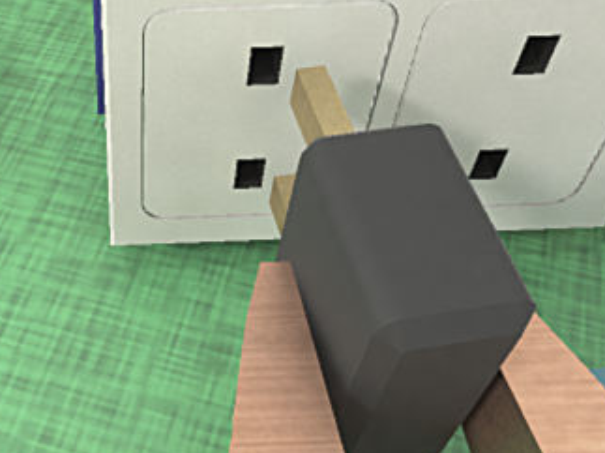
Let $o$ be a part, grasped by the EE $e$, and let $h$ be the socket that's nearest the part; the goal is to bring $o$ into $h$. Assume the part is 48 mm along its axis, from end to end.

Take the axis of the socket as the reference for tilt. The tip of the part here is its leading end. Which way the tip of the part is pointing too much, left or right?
It points too much to the left.

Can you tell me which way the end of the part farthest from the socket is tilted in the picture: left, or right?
Right

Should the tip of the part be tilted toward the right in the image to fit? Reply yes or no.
yes

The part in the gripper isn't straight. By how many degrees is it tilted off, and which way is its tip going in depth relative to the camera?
4°, tip toward the camera

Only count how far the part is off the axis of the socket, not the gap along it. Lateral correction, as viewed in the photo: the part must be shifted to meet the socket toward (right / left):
Left

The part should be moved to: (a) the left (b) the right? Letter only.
a
